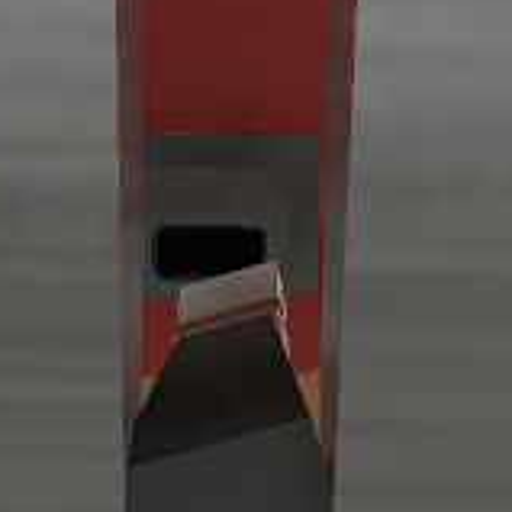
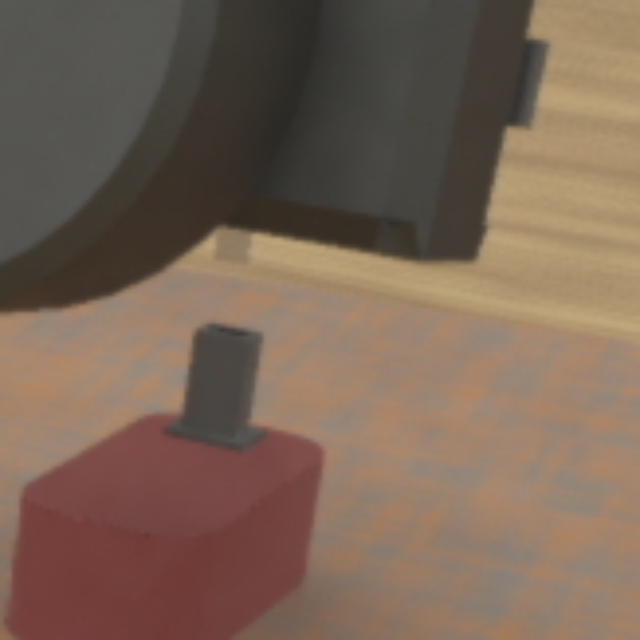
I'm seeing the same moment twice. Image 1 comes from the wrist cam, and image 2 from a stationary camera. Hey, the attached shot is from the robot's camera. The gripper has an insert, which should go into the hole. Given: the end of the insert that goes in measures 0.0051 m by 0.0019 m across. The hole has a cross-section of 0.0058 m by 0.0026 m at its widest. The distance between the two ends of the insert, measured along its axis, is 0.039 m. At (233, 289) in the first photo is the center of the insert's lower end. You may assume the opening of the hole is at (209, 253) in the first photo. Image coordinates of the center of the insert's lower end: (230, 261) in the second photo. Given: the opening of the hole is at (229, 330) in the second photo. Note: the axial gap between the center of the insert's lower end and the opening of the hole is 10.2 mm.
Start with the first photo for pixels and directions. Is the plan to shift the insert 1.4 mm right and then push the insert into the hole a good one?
No. That move goes the wrong way. Twist the insert 17° clockwise, as seen from its rear end. Shift the insert 1.4 mm left. Then push it straight in.
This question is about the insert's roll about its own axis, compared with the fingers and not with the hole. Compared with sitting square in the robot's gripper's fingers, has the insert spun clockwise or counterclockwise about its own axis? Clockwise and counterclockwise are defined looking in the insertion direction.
Counterclockwise
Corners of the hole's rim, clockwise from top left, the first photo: (157, 230), (262, 231), (262, 277), (156, 275)
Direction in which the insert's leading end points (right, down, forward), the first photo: [0.01, -0.20, 0.98]
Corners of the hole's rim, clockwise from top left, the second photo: (207, 327), (213, 324), (250, 332), (244, 335)
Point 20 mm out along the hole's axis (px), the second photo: (249, 198)
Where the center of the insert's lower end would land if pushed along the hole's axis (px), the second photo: (220, 327)
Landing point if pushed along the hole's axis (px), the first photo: (235, 257)
